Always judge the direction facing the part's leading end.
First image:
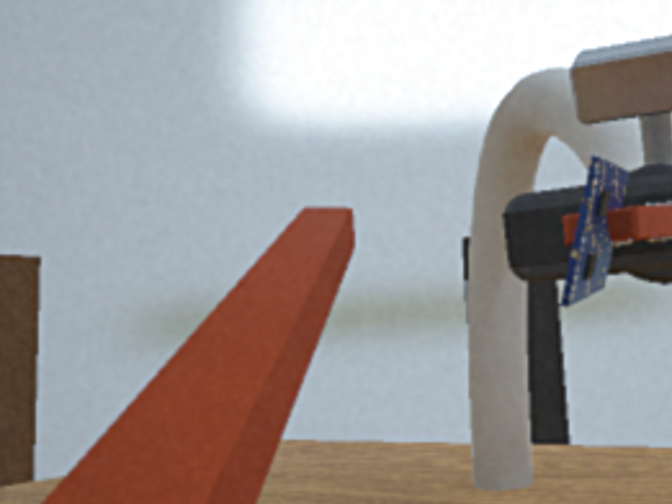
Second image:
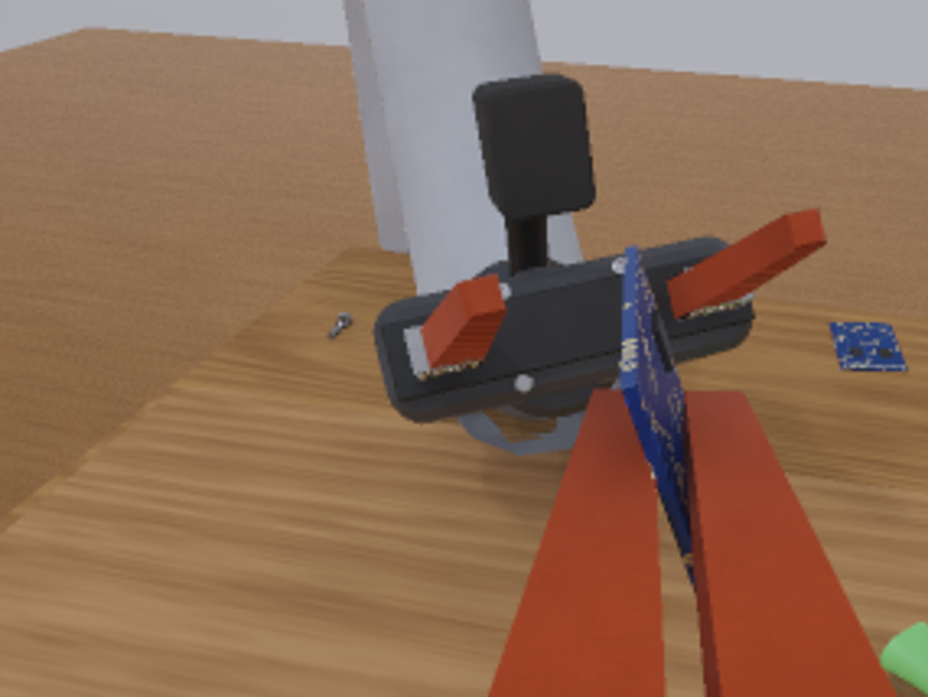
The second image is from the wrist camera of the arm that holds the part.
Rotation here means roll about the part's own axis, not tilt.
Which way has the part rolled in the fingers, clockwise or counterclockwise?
Clockwise
